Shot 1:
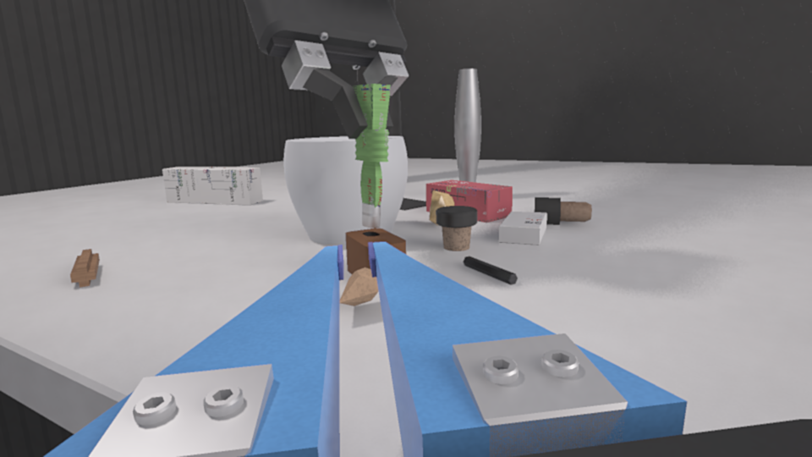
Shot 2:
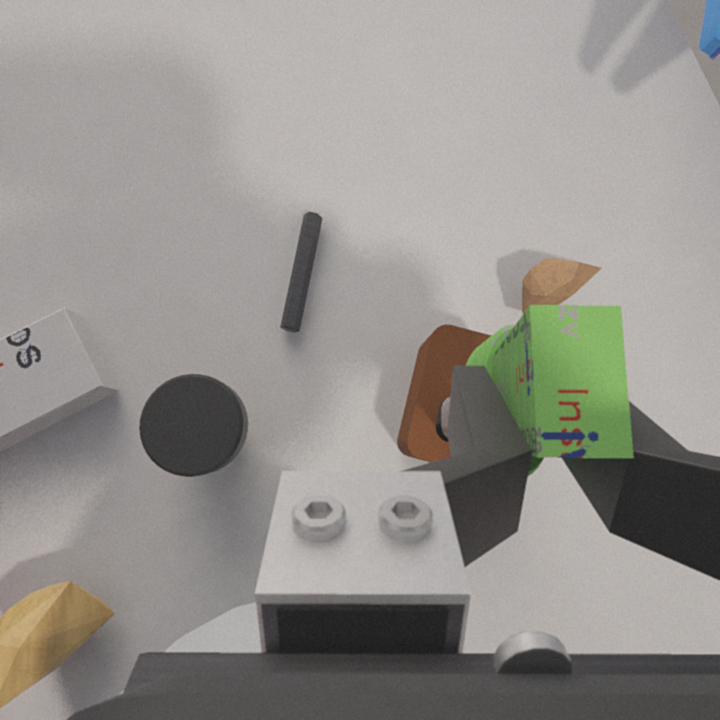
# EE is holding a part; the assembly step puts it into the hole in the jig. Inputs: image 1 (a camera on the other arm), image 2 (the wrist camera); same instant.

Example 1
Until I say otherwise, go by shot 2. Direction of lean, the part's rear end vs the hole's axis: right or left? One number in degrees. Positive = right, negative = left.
-3

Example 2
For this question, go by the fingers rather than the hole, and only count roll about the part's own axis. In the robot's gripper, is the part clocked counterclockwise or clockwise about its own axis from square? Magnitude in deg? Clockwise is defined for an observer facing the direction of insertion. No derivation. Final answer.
0°

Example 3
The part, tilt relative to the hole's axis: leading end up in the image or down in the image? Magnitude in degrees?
Down, 1°

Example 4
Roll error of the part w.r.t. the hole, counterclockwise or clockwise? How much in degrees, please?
Counterclockwise, 14°

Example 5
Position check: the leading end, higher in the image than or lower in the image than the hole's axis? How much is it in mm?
Higher, 0.2 mm

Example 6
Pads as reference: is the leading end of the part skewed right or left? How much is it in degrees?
0°
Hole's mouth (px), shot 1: (371,234)
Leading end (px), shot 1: (371,226)
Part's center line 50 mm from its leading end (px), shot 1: (371,141)
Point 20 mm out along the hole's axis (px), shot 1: (369,201)
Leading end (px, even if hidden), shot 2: (455,418)
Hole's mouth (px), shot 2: (452,419)
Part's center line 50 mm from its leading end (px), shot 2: (507,402)
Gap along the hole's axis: 4.9 mm
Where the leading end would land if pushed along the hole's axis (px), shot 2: (451,419)
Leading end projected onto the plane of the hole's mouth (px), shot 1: (371,234)

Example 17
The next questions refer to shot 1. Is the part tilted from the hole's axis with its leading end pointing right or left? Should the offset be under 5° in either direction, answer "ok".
ok

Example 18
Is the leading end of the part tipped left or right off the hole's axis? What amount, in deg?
Left, 3°
